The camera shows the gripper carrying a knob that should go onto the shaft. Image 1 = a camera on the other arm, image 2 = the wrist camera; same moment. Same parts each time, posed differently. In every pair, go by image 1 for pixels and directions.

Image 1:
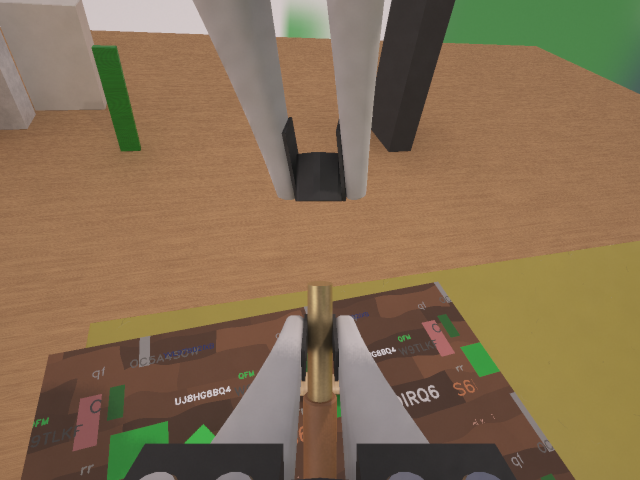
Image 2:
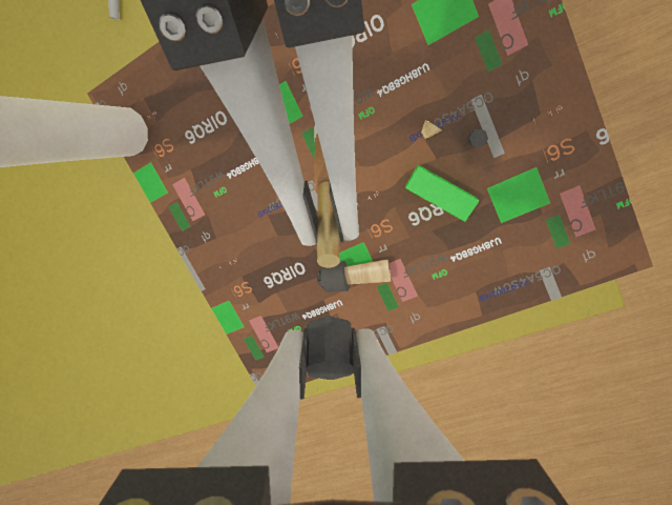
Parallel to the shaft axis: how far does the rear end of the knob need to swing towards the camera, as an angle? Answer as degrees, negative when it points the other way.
0
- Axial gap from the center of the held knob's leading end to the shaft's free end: 25.0 mm

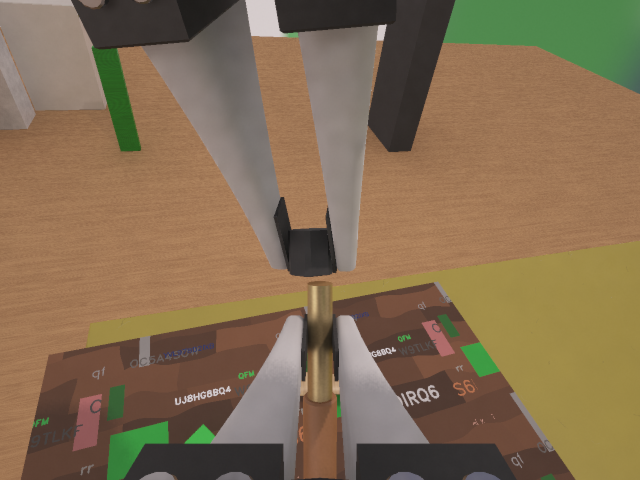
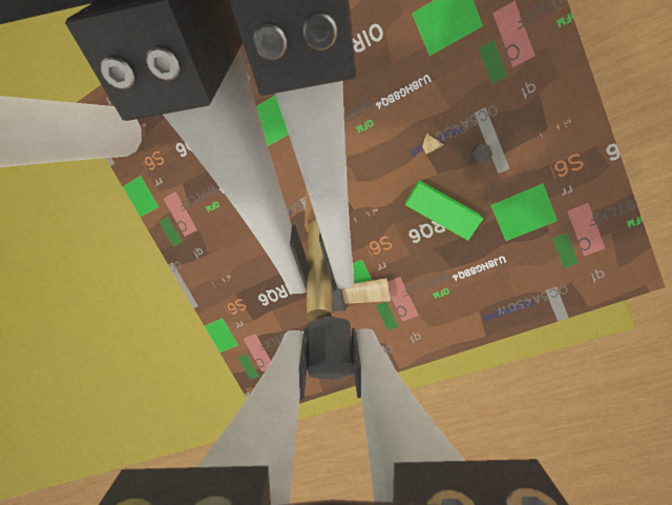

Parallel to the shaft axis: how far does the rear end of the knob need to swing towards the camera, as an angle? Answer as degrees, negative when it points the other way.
0
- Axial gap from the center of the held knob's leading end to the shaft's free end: 2.8 mm

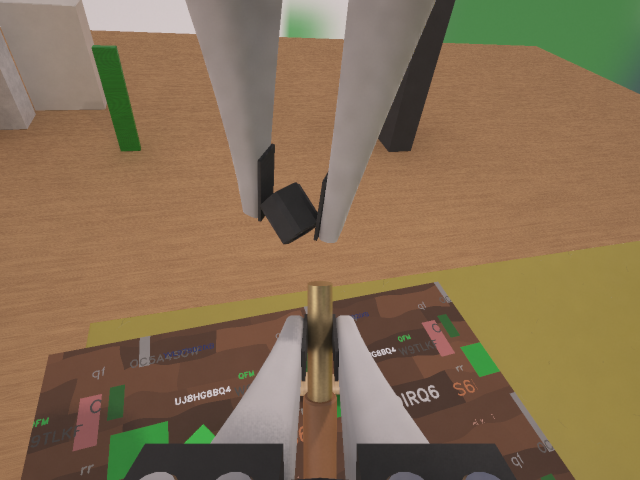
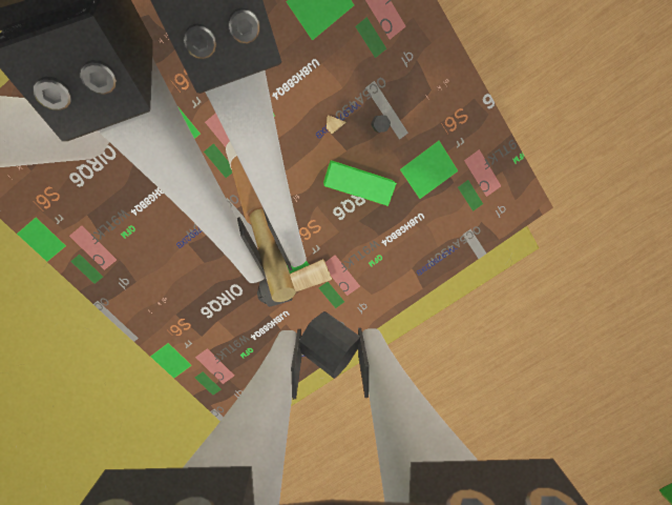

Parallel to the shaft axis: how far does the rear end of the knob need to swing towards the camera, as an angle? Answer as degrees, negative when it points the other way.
+10
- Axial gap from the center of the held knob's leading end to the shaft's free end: 15.5 mm
